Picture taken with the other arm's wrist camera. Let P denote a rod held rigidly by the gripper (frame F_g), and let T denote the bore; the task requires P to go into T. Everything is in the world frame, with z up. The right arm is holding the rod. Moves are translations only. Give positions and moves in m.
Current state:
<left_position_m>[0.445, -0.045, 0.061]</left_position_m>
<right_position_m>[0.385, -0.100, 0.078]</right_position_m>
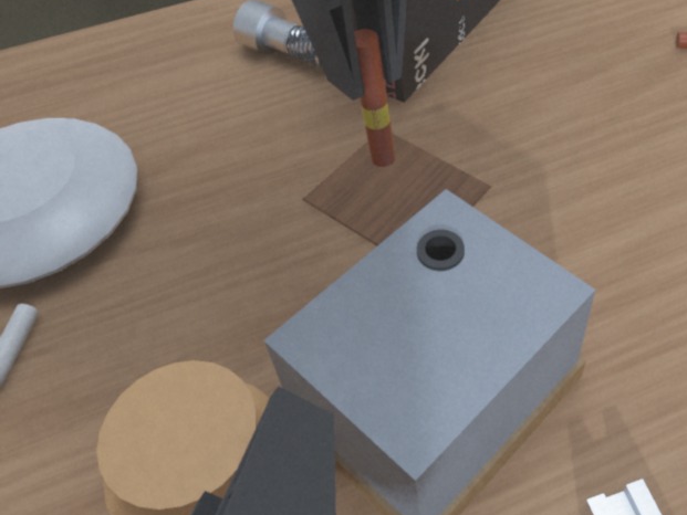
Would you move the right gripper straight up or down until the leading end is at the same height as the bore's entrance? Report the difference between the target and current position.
[0.000, 0.000, -0.010]
